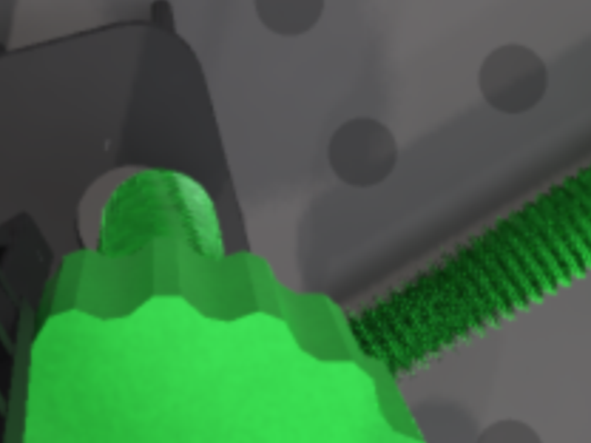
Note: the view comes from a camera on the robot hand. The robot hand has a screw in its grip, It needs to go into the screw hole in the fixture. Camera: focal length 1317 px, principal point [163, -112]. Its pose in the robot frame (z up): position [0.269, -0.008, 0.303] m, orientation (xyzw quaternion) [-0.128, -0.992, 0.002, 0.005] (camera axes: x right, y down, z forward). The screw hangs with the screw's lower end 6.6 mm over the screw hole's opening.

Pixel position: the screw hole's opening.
[134, 224]

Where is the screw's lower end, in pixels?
[159, 225]

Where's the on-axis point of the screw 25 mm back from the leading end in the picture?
[159, 265]

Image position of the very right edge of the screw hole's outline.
[193, 224]

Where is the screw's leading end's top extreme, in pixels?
[159, 172]

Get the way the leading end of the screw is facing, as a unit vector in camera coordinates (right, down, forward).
[0.00, 0.01, 1.00]

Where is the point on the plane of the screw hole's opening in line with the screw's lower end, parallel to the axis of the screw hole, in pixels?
[158, 215]

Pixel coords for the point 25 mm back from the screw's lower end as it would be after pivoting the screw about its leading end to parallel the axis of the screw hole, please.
[160, 266]

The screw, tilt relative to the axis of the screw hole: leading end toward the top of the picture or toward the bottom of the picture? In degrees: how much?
0°

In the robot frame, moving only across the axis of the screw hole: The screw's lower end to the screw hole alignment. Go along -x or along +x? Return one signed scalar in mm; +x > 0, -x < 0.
4.5

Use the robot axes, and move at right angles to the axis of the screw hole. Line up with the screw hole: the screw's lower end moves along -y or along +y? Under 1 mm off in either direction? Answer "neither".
neither

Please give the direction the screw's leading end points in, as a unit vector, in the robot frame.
[0.00, 0.01, -1.00]

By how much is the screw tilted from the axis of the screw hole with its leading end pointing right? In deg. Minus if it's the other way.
0

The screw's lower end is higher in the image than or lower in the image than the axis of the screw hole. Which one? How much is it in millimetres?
1.6 mm higher

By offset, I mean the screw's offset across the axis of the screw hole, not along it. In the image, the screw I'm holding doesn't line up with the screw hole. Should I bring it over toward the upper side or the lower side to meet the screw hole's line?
lower

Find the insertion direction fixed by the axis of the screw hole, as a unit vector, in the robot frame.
[0.00, 0.00, -1.00]

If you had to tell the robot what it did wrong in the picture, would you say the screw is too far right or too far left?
I'd say it's too far right.

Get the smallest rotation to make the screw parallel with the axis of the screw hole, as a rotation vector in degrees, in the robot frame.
[0, 0, 0]

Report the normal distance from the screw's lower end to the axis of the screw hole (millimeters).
4.5
